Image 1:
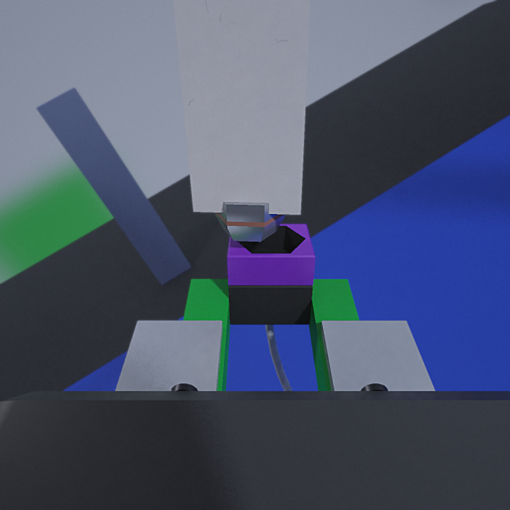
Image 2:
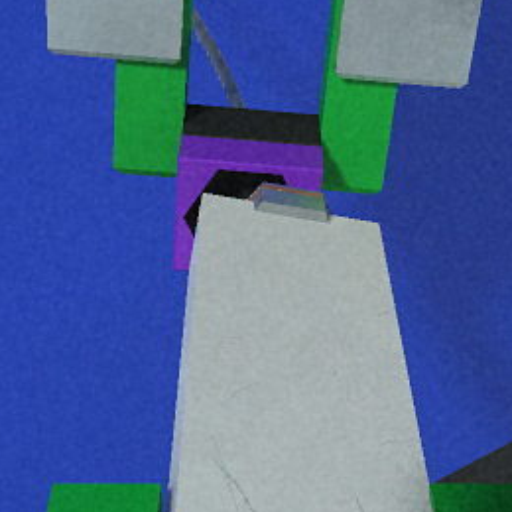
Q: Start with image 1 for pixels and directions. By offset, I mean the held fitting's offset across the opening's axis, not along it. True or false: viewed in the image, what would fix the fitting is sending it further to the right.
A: True
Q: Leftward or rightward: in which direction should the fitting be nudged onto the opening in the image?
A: Rightward
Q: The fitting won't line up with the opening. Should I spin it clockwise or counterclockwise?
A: Spin it 6° counterclockwise.
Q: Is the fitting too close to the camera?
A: Yes.
